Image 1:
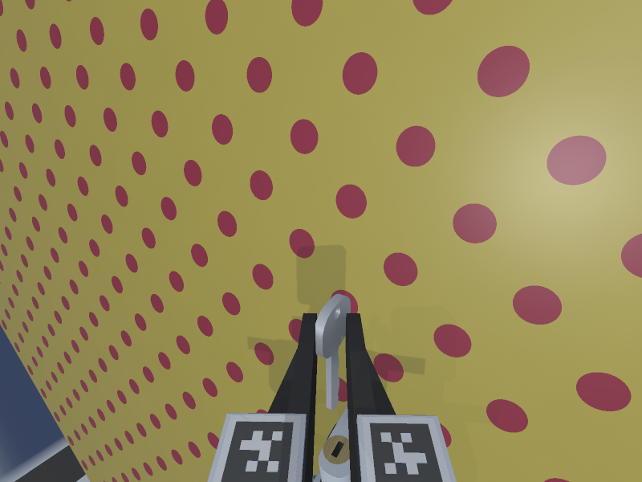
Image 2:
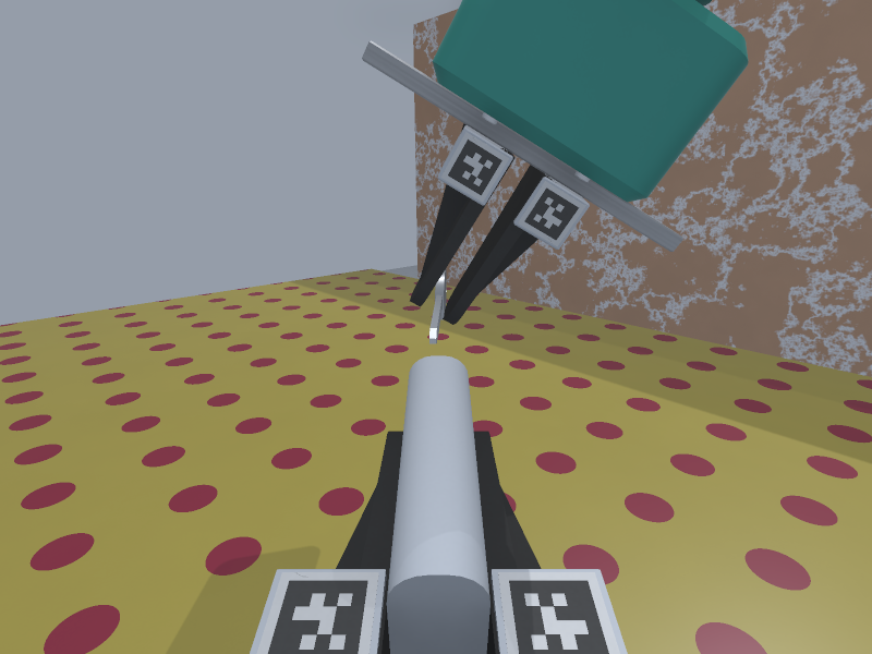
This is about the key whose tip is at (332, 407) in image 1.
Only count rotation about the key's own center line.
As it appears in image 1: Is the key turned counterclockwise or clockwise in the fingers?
Clockwise

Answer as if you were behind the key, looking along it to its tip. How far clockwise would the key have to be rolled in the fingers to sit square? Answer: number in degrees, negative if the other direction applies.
-29

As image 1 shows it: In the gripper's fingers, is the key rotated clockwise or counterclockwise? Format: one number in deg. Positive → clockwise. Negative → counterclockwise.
29
